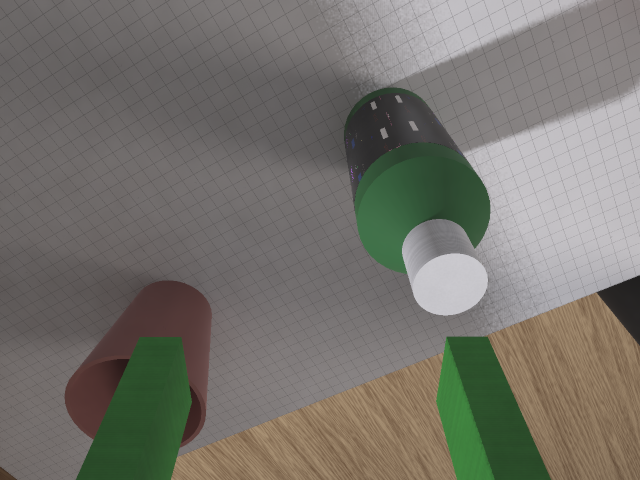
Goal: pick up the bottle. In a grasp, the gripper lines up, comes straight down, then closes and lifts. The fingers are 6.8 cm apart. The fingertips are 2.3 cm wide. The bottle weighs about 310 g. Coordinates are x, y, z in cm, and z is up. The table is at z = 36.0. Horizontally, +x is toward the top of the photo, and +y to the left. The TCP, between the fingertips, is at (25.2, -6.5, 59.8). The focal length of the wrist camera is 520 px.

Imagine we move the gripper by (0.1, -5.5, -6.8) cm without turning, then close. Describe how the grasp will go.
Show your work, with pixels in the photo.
Open fingertips: (368, 241) and (545, 241)
Their height above the table: 17.0 cm
Way in: clear.
The fingers overlap it by 1.2 cm from their tips.
Width at the pads: 2.7 cm
Once gripped, the pads press on it about 5° from head-on.
Weight: about 310 g
Center of mass: (406, 175), 0.8 cm horizontally from the middle of where it's gripped
The pads can hold that.
Answer: It's held firmly, and lifts cleanly.
